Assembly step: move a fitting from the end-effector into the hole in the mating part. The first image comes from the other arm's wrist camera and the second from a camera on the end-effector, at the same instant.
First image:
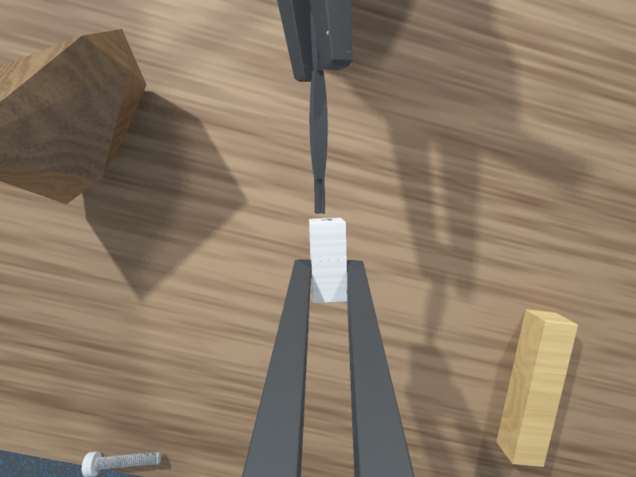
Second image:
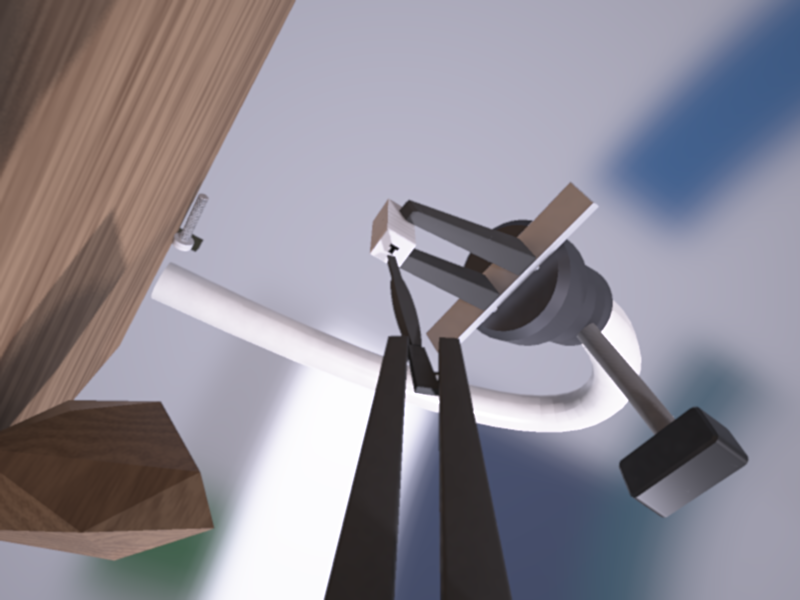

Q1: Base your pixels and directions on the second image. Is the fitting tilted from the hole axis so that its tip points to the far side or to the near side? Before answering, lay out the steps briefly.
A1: Tip at (390, 258)
50 mm back along its center line: (413, 340)
If it were straight, that would be at (388, 331)
The difference has a component of 10.9 px to the far side
At about 2.42 px/mm, that's 10.9 / 2.42 = 4.5 mm
Its rear end leans asin(4.5 / 50) = 5° that way, so its tip points to the near side
Answer: near side
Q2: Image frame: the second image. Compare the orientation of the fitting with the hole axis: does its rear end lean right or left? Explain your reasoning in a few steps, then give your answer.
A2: Tip at (390, 258)
50 mm back along its center line: (413, 340)
If it were straight, that would be at (388, 331)
The difference has a component of 24.9 px right
At about 3.02 px/mm, that's 24.9 / 3.02 = 8.2 mm
Its rear end leans asin(8.2 / 50) = 9° that way, so its tip points left
Answer: right
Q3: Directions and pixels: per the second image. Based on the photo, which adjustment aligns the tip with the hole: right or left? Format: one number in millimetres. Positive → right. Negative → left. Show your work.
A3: Tip at (390, 258), hole at (392, 249)
Gap along the axis ≈ 3.0 mm
Pushed straight in, it lands at (390, 255)
Its miss has a component of 2.6 px left
Scale that way ≈ 2.4 px/mm
Offset = 2.6 / 2.4 = 1.1 mm
Answer: 1.1
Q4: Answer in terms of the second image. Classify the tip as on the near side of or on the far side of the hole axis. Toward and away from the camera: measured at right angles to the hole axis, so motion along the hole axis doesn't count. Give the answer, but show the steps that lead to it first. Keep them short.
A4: The second image: tip at (390, 258), hole at (392, 249)
The first image: tip at (319, 213), hole at (326, 220)
Let g be the gap along the axis, d the offset away from the second image's camera, and s the offset to the right in the second image
s ≈ -1.1 mm
In the second image it looks 3.8 mm out along the axis: 0.46 g + 0.89 d = 3.8
In the first image it looks 2.9 mm out along the axis: 0.99 g - 0.07 d - 0.09 s = 2.9
Solving: g = 3.0 mm, d = 2.7 mm
Answer: far side
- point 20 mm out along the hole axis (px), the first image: (324, 170)
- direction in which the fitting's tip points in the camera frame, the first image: [0.02, 0.94, 0.33]
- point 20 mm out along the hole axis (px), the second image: (392, 273)
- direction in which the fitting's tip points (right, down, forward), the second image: [-0.16, -0.60, 0.78]
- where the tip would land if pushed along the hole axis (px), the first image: (319, 220)
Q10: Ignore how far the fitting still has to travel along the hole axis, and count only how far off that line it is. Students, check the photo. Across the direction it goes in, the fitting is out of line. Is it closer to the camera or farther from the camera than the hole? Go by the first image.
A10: Closer
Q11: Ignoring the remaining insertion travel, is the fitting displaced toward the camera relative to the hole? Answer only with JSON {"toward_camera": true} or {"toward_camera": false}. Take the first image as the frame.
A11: {"toward_camera": true}
